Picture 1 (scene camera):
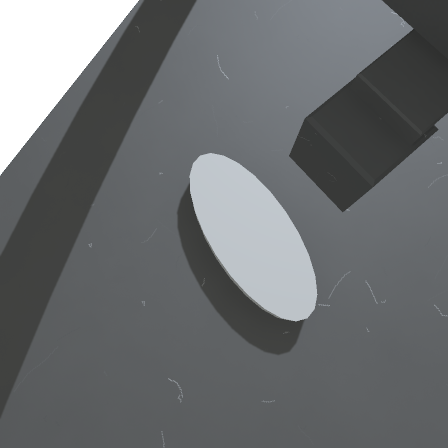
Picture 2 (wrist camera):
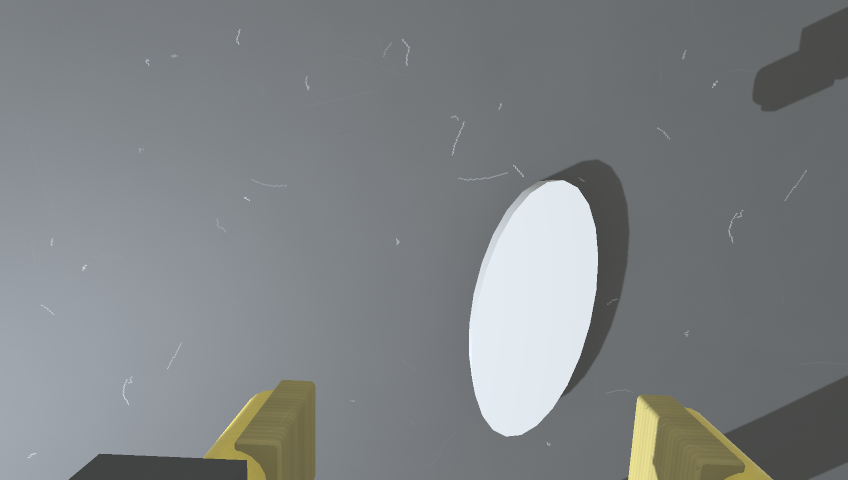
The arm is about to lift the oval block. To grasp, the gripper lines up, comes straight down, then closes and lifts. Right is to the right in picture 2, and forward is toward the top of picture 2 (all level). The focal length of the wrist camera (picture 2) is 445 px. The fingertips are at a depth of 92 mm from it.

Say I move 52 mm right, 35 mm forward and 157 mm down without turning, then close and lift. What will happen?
It's held firmly, and lifts cleanly.

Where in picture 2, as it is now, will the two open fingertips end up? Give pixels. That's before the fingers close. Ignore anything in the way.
[484, 207] and [605, 211]
